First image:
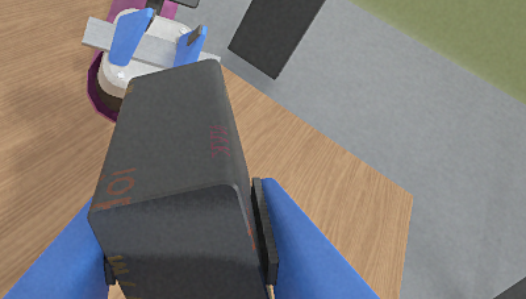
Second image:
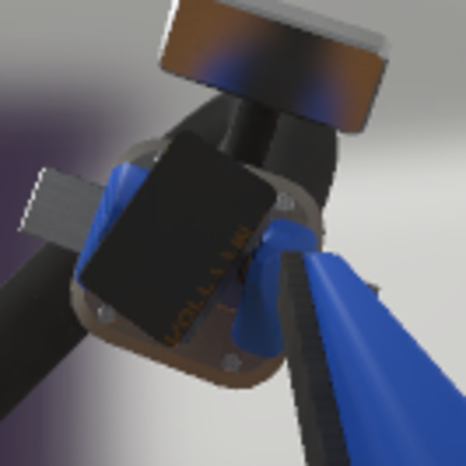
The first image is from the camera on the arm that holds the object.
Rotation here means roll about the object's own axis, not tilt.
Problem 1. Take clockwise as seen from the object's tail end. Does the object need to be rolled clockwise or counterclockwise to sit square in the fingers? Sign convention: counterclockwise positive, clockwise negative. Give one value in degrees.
-15

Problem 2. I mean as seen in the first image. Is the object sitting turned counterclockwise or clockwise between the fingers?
counterclockwise

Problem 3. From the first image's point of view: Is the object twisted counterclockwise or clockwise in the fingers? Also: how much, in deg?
counterclockwise, 15 degrees
